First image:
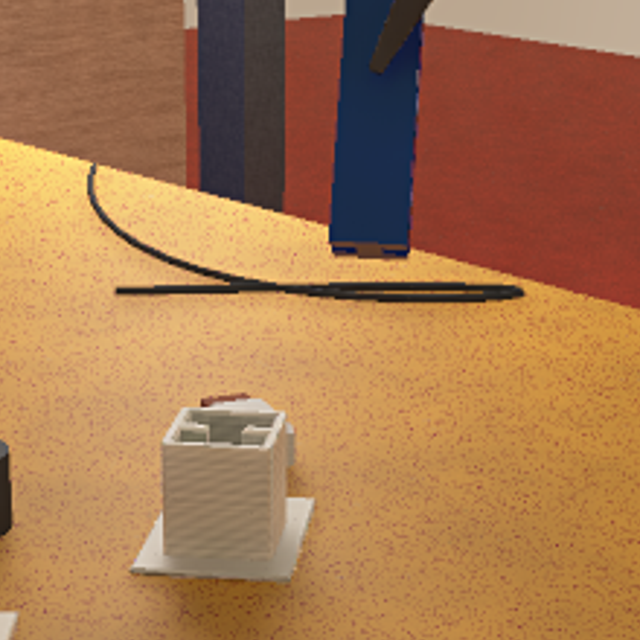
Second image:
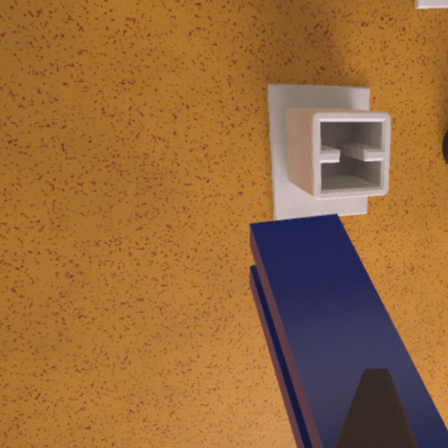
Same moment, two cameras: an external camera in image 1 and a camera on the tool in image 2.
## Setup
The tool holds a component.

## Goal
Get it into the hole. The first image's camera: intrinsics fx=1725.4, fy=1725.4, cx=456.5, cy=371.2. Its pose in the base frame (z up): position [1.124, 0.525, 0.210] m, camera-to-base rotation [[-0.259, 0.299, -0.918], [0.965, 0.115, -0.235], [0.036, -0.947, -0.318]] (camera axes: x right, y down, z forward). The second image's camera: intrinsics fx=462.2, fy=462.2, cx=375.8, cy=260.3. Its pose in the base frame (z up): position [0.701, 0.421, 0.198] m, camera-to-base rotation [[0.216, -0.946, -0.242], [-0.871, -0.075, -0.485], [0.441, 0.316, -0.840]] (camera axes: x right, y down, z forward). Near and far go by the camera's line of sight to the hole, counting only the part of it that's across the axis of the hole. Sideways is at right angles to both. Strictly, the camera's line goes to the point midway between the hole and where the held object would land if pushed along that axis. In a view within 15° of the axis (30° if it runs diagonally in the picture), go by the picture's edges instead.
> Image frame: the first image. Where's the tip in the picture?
[369, 251]
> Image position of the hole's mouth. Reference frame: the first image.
[225, 426]
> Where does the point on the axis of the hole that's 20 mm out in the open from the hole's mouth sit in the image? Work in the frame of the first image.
[225, 360]
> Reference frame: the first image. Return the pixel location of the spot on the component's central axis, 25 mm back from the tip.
[375, 165]
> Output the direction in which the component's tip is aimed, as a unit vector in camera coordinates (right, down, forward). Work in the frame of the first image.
[-0.06, 0.99, -0.14]
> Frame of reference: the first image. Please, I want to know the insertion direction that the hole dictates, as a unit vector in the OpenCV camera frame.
[-0.04, 0.95, 0.32]
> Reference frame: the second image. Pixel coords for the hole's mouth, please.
[353, 156]
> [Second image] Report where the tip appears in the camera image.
[292, 250]
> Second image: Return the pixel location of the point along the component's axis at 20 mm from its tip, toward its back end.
[315, 308]
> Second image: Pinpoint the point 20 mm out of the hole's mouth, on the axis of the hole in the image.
[376, 163]
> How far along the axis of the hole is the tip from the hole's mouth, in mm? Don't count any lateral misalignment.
49.1 mm
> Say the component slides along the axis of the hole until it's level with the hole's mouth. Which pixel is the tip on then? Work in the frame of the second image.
[251, 208]
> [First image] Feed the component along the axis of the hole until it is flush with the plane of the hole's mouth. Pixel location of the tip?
[366, 413]
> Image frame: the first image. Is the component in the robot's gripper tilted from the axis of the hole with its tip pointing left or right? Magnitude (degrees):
Left, 4°
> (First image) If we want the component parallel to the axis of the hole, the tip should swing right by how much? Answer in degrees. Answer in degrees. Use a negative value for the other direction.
4
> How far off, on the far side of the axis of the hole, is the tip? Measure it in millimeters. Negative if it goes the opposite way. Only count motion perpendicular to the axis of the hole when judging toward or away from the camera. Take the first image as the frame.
11.6
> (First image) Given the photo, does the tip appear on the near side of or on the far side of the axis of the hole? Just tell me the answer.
Far side
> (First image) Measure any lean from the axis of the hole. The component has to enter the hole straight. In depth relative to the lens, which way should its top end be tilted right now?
Toward the lens
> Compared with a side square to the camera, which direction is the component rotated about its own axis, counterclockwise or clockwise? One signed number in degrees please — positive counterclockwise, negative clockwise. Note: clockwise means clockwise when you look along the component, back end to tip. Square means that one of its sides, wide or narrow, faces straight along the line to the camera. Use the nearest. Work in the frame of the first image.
-3
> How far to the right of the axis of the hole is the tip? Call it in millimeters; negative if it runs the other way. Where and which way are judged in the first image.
40.4
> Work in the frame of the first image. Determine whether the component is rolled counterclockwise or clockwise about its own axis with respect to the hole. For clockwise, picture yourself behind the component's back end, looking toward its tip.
Counterclockwise
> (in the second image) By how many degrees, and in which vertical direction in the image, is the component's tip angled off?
23° up
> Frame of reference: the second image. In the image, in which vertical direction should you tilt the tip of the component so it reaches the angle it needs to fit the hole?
Down
